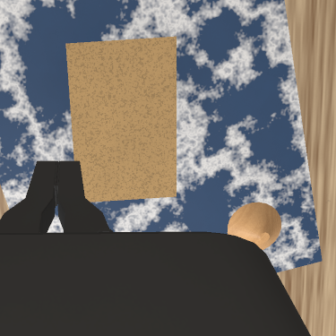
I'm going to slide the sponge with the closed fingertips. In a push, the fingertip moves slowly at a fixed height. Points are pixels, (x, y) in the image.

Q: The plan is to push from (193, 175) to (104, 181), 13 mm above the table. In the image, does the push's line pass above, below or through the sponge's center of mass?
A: Below it

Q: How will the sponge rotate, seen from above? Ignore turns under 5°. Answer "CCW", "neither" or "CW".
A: CW
